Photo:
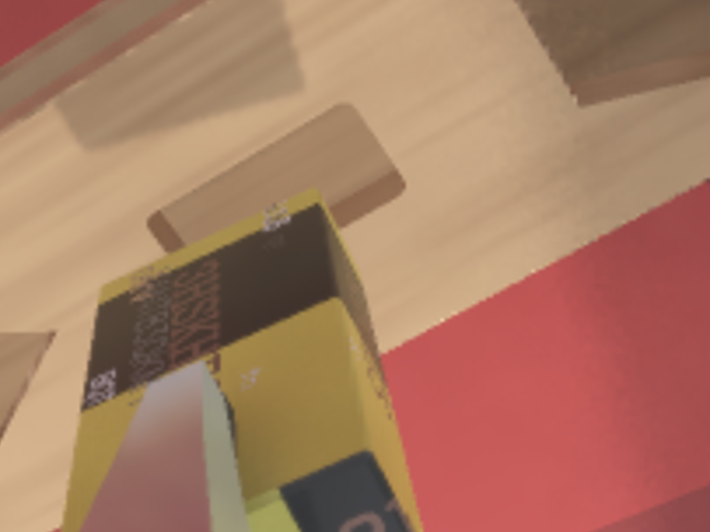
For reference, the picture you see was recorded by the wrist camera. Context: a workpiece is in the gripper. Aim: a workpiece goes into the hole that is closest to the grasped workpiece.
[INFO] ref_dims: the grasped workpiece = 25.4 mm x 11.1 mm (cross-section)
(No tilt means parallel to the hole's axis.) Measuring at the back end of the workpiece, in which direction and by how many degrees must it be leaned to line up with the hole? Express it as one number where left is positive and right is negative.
+3°
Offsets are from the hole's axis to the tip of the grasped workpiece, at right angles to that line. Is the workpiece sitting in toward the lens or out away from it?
out
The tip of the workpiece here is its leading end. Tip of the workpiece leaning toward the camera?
No
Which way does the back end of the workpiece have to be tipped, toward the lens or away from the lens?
Away from the lens
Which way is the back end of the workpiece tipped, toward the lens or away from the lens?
Toward the lens
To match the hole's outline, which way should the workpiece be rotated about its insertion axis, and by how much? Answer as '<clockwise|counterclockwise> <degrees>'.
counterclockwise 7
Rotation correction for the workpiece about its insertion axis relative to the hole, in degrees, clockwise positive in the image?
-7
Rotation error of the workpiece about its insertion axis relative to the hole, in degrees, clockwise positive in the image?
+7
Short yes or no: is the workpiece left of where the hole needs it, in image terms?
Yes
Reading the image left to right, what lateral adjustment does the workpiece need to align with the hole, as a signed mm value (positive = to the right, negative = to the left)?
+4.4 mm
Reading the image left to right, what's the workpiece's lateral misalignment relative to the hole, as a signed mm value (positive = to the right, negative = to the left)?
-4.4 mm
